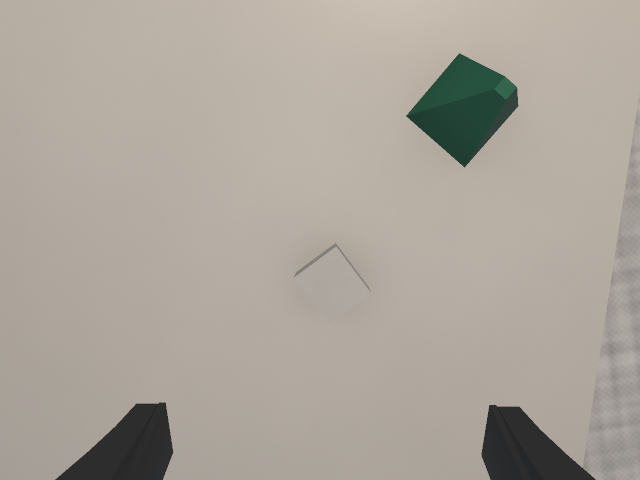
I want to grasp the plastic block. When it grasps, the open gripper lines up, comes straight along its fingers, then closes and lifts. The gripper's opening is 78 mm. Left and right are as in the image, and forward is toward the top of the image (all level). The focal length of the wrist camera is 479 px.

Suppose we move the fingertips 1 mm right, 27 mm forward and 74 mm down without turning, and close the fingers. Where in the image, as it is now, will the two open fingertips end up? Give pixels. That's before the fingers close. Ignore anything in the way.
(230, 267) and (427, 268)

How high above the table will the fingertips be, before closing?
5 mm

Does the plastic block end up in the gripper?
Yes

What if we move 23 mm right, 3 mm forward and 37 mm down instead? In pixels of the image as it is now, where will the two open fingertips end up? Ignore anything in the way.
(278, 362) and (520, 363)
